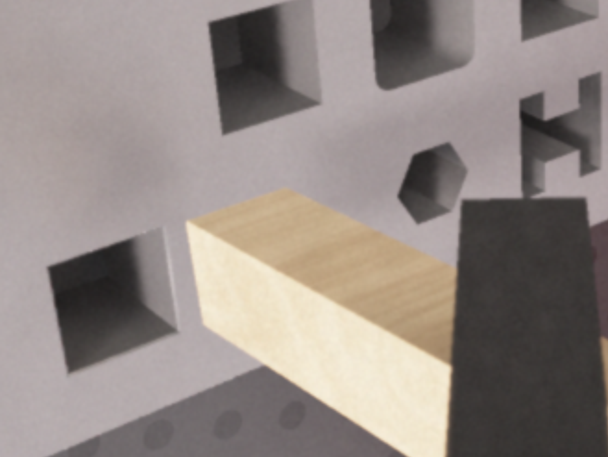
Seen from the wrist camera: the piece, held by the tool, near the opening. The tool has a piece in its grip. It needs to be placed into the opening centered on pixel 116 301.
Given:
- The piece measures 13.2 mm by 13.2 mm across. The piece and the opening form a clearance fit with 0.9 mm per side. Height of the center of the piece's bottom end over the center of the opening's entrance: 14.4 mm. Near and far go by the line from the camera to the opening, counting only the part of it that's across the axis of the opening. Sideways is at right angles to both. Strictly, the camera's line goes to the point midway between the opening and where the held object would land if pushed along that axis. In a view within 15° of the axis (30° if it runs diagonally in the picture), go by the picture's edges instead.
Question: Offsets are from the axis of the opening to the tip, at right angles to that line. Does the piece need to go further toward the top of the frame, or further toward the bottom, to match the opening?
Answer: Further toward the bottom
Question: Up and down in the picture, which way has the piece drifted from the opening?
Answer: Up
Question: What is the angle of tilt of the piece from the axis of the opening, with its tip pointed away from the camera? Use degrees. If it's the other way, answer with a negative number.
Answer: 4
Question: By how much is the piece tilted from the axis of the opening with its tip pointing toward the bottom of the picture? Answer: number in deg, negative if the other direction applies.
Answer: 3
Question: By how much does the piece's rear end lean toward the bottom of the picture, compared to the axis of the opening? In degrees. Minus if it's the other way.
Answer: -3
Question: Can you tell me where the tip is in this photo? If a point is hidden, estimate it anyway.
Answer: (242, 253)
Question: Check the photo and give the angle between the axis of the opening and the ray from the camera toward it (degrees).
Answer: 36
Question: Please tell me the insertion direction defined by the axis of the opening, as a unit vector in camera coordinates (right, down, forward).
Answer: [-0.65, -0.34, 0.68]
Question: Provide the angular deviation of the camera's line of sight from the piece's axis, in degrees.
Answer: 35
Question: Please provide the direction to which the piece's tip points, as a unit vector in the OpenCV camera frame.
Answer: [-0.65, -0.27, 0.71]
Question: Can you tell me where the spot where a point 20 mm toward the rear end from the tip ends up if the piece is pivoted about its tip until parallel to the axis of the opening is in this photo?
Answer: (337, 317)
